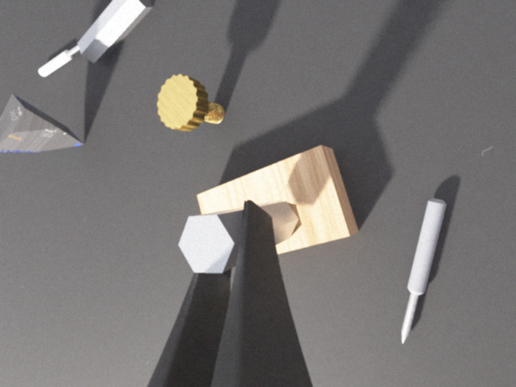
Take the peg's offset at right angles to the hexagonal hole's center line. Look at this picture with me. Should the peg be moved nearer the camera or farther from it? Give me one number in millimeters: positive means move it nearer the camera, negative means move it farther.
-2.5 mm
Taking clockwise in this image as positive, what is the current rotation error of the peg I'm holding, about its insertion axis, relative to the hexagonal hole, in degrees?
-17°
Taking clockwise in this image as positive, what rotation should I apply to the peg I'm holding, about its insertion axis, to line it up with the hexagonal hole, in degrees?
+17°
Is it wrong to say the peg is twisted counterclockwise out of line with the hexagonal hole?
No
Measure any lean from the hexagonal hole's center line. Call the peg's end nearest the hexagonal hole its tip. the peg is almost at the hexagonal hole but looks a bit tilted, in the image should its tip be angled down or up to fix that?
its tip should be angled down.
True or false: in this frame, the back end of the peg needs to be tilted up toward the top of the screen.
True
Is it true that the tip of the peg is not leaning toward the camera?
Yes
